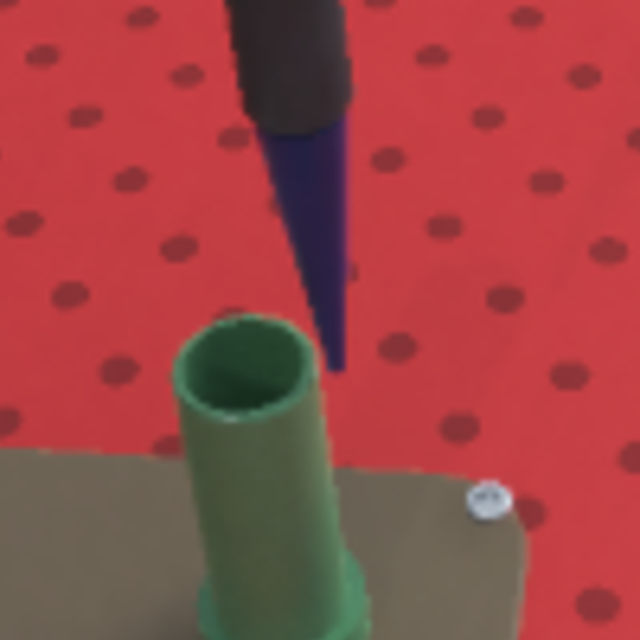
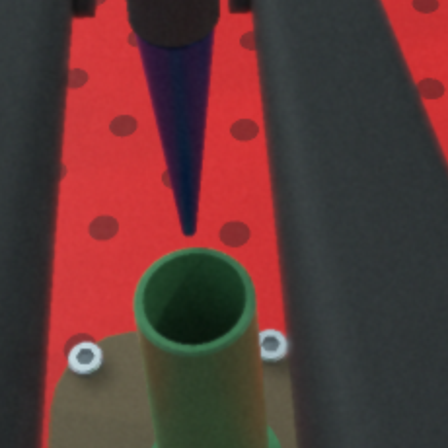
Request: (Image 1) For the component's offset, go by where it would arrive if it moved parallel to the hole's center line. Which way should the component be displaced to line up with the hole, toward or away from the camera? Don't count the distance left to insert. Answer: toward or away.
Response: away
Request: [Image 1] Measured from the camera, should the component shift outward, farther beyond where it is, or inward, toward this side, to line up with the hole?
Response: Outward
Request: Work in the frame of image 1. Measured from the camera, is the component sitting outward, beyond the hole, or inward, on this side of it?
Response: Inward
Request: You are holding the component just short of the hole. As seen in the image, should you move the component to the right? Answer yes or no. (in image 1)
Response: No
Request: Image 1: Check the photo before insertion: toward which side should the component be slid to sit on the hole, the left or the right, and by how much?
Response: The left, 9.6 mm
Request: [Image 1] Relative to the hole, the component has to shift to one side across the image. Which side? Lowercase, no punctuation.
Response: left
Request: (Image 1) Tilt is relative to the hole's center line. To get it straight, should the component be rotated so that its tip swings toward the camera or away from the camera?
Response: Toward the camera
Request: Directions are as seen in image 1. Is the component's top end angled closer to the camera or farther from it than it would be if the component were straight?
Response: It's angled closer to the camera.
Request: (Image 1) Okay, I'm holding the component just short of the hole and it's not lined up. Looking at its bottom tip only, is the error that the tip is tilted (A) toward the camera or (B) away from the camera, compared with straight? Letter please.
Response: B
